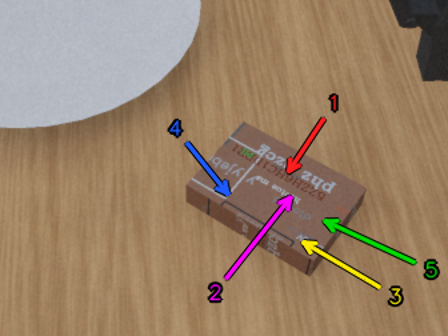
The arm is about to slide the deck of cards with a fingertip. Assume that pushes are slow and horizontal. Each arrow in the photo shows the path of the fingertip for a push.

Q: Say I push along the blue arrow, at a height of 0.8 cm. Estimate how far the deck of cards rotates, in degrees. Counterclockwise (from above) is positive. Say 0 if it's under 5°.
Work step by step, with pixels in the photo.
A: The push goes from [187, 143] to [227, 193].
In the photo, it goes mostly down.
The center of mass is at [274, 194].
The push's line passes left of the center of mass.
Pushing down, left of the center of mass, turns it counterclockwise.
Answer: 20
